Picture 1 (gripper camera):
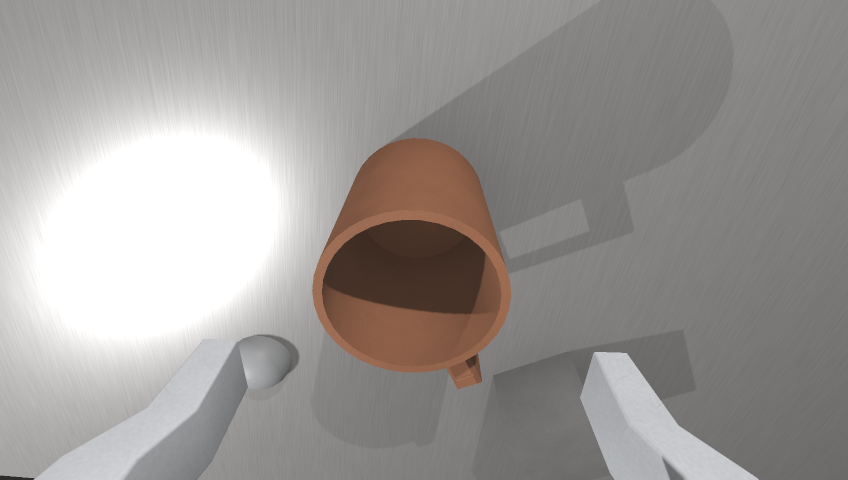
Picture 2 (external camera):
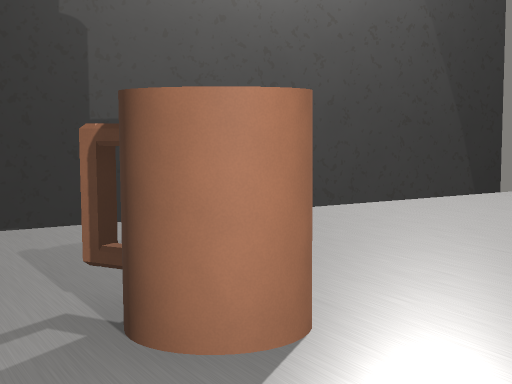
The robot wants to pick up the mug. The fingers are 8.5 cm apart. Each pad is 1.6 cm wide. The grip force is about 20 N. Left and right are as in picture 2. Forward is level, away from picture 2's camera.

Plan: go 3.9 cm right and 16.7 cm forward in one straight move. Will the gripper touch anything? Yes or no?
No
